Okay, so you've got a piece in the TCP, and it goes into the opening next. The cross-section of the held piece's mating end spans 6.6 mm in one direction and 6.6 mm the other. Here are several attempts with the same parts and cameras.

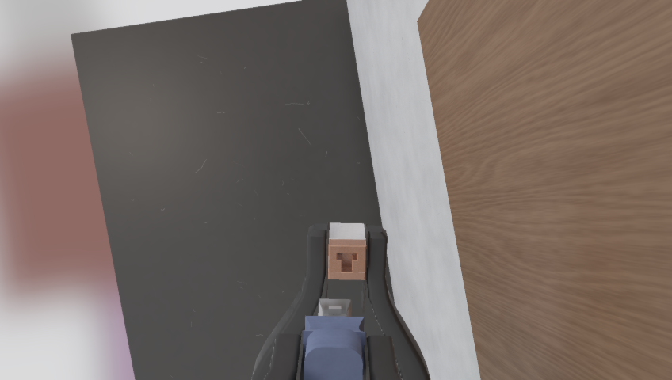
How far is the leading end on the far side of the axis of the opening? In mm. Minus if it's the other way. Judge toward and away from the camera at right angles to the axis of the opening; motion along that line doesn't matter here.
2.0
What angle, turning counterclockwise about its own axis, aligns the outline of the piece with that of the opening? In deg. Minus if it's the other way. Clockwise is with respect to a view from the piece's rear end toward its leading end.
0

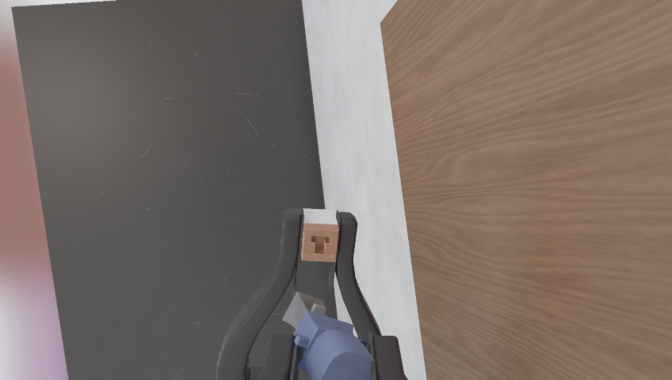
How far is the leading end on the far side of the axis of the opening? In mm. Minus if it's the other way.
-2.3
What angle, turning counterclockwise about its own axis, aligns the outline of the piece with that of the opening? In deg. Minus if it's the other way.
24

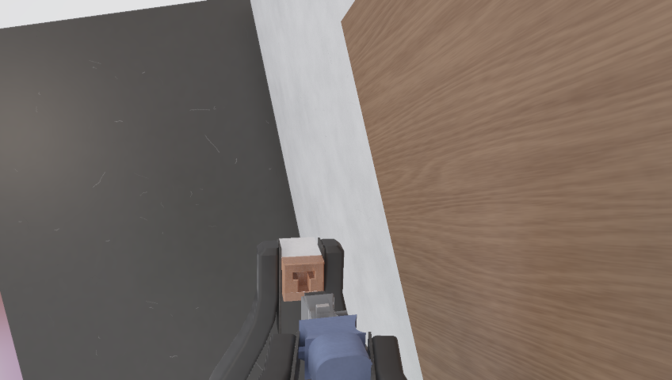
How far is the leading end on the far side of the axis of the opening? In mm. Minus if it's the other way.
0.5
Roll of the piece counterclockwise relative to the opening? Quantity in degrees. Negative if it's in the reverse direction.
0

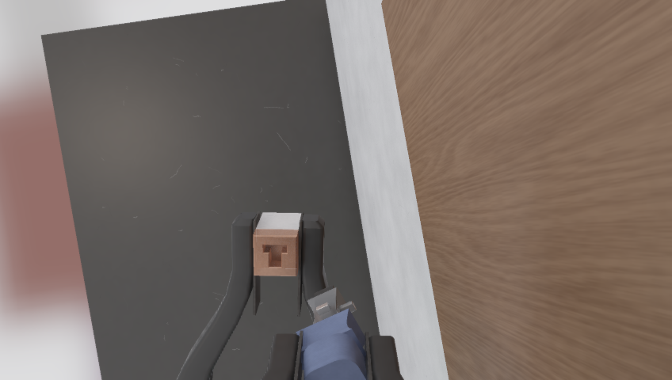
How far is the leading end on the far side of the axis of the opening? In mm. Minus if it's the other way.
9.4
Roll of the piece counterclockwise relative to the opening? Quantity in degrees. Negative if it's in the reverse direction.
27
